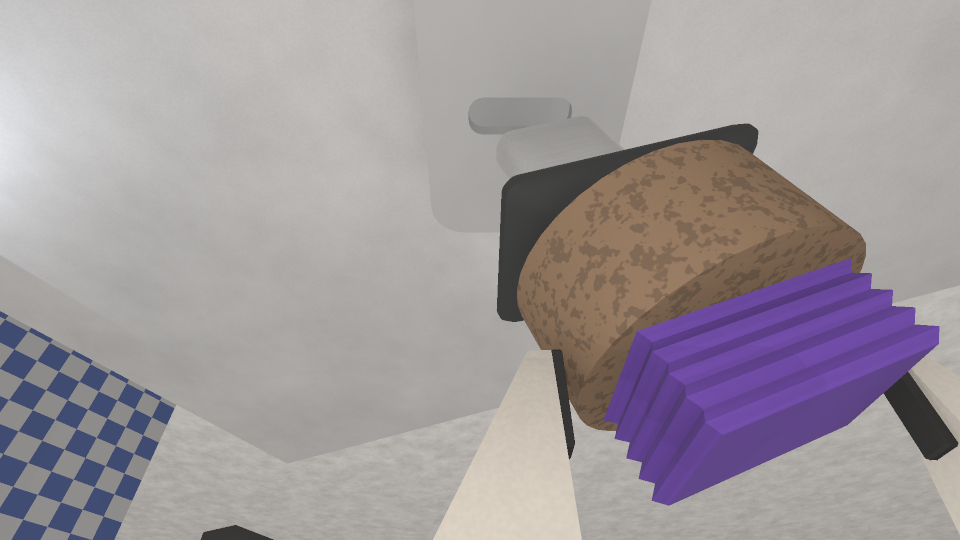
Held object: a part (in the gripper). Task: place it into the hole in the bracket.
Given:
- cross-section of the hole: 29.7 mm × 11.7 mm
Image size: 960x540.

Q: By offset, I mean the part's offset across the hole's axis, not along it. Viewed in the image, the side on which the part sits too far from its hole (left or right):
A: Right
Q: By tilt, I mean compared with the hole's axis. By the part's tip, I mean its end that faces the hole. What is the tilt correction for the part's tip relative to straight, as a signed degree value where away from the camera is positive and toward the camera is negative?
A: +5°
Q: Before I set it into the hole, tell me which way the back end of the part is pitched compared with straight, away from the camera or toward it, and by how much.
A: Away from the camera by 5°
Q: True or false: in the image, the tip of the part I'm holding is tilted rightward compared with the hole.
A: False
